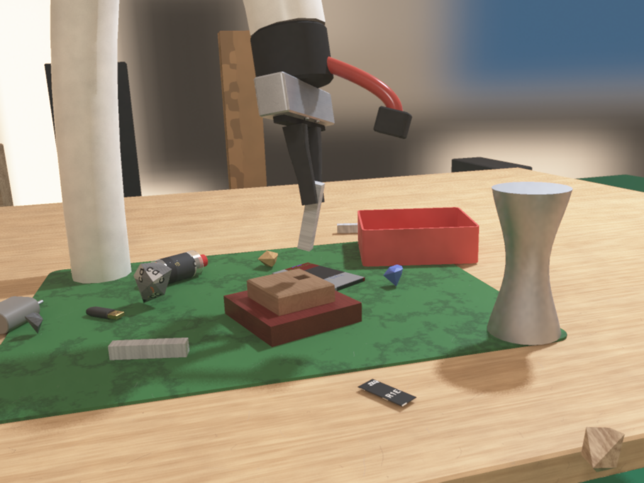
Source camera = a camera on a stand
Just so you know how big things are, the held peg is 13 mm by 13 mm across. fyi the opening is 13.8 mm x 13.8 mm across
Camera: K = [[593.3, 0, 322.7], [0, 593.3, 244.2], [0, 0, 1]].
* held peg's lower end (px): (305, 248)
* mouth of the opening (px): (301, 276)
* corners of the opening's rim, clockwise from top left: (292, 276), (303, 274), (310, 277), (299, 279)
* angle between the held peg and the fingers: 23 degrees
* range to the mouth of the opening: 61.6 cm
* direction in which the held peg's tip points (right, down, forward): [-0.18, 0.94, 0.30]
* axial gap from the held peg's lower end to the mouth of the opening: 33 mm
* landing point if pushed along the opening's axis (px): (306, 279)
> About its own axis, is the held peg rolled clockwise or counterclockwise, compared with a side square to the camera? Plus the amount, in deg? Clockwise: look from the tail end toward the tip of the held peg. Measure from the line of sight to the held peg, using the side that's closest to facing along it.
Can't tell exactly from this view: somewhere between 36 degrees clockwise and 0 degrees. A closer look or another angle would help.
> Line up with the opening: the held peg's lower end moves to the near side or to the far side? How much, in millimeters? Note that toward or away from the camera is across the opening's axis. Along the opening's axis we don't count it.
Hard to tell from this view: probably between 3 mm to the far side and 17 mm to the far side. A closer look or another angle would help.
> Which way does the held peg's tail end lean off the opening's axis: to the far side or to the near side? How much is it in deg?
4 degrees to the near side
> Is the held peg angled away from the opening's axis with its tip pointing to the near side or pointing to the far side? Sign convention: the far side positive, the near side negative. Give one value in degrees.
4
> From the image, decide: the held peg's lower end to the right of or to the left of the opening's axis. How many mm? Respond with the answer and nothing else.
5 mm right
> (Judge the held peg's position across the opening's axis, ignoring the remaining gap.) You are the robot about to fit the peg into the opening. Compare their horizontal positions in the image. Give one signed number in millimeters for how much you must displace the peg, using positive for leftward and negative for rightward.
+5 mm
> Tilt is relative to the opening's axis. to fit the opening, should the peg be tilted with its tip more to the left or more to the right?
right
